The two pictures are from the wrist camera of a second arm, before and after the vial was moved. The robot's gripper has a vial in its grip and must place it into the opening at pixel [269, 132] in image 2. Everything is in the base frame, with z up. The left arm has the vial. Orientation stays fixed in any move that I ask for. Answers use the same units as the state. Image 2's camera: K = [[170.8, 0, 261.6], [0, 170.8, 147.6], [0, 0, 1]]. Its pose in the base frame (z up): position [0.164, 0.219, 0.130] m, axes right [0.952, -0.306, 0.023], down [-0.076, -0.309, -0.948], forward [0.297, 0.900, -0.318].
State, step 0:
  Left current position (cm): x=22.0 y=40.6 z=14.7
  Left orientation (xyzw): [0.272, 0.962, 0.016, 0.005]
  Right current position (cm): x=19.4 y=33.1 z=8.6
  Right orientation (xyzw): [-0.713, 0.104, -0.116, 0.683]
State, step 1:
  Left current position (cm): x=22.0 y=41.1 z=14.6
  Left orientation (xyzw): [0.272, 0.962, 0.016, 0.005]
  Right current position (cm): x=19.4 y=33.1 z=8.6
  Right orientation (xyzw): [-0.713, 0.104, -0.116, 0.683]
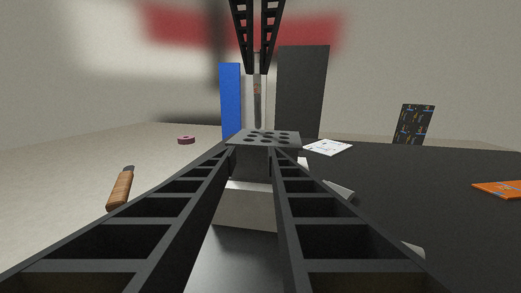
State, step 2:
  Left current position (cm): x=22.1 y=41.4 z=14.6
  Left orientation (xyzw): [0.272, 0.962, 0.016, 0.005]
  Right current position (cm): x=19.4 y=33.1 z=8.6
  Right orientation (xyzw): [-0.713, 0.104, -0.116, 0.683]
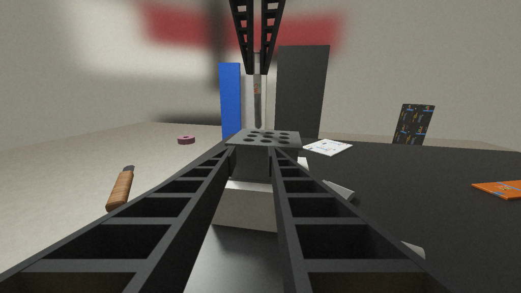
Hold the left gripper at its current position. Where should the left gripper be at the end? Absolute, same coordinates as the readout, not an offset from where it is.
x=22.1 y=41.4 z=14.6
